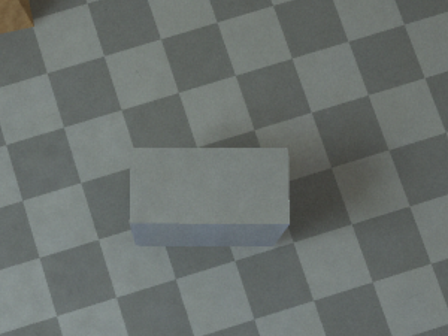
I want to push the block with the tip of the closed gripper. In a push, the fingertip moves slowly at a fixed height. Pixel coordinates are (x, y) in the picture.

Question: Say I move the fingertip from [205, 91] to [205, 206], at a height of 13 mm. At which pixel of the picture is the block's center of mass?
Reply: [206, 200]

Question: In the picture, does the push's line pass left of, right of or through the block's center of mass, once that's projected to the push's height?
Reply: Through it

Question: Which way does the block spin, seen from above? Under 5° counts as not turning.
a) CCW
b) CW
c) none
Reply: c
